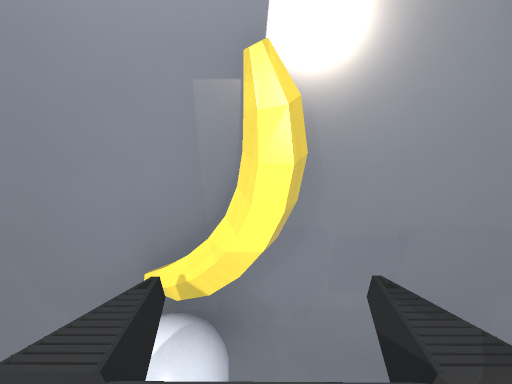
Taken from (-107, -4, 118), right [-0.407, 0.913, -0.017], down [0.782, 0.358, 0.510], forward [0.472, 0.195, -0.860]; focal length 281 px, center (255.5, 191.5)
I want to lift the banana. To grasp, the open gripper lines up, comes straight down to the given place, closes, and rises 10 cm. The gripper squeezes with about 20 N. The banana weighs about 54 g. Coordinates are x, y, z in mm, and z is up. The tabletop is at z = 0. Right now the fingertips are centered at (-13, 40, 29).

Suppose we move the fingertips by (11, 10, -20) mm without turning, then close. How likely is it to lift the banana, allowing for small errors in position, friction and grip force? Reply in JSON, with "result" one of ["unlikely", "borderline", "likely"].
{"result": "unlikely"}

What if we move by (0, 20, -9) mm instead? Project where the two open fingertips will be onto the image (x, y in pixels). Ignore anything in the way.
(206, 285) and (397, 284)
